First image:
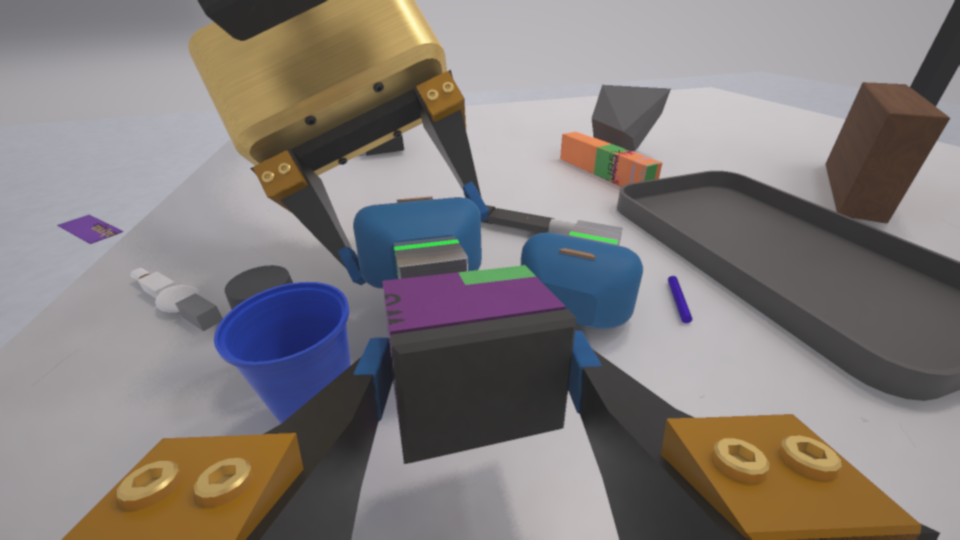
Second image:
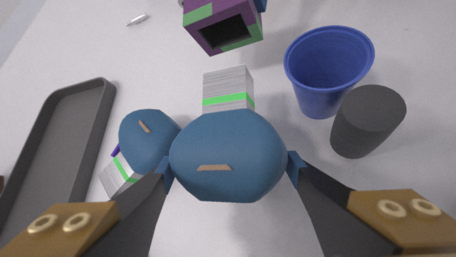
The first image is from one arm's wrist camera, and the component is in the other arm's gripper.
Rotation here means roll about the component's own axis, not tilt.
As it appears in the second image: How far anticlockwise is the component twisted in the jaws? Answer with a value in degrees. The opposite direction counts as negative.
22
